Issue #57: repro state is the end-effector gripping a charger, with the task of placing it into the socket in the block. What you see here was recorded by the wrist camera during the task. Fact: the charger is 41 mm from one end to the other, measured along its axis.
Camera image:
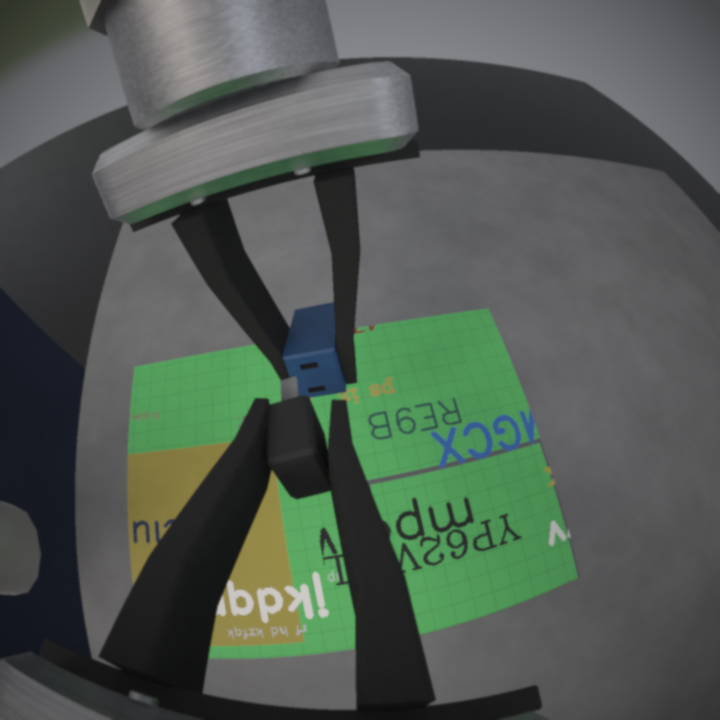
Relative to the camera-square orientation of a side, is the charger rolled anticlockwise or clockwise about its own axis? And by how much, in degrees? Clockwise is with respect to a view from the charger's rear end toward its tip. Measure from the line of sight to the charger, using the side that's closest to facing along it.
anticlockwise, 14.3°
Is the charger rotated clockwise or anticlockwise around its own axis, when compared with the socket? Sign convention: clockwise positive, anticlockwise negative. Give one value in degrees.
-1.4
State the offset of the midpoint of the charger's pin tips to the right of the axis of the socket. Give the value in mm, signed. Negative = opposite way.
-7
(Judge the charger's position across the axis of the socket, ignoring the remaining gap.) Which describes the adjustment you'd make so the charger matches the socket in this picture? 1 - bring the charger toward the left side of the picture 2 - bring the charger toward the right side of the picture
2
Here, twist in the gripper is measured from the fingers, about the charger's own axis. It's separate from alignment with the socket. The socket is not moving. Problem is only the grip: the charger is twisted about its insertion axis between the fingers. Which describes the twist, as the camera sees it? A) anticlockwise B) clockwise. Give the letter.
A
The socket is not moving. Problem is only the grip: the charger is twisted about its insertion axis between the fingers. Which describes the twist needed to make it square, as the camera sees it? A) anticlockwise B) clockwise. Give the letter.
B
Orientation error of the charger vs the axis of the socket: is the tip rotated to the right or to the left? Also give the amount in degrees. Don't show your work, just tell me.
left, 9.8°
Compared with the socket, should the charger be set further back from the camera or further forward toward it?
Further back
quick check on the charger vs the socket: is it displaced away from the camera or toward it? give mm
toward the camera, 3 mm
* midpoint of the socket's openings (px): (312, 377)
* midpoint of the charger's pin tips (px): (293, 391)
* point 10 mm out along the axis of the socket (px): (311, 393)
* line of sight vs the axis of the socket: 38.0°
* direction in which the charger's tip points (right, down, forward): [-0.20, -0.59, 0.78]
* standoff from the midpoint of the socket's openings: 14 mm
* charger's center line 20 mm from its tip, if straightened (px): (287, 428)
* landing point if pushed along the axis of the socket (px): (297, 369)
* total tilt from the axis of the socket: 9.8°
